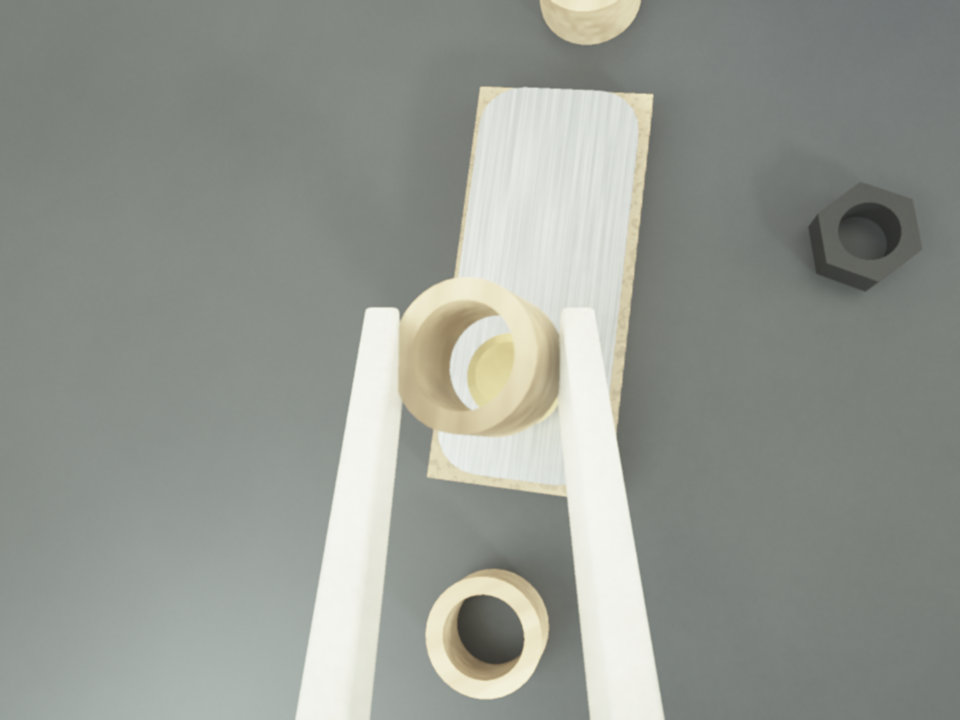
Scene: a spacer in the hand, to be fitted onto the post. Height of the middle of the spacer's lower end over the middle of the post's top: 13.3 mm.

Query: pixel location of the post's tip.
(508,374)

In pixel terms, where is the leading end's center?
(496,365)

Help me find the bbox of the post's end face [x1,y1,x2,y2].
[475, 341, 542, 408]

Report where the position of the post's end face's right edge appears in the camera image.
(542,374)

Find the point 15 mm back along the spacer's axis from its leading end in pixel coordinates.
(461,355)

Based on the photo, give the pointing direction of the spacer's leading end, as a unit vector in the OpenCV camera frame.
[0.38, 0.12, 0.92]

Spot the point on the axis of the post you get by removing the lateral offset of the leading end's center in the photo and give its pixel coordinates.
(497,365)

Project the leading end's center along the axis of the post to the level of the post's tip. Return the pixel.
(507,375)

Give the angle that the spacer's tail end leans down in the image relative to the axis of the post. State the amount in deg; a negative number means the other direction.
1

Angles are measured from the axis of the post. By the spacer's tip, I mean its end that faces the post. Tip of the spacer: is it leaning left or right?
Right.
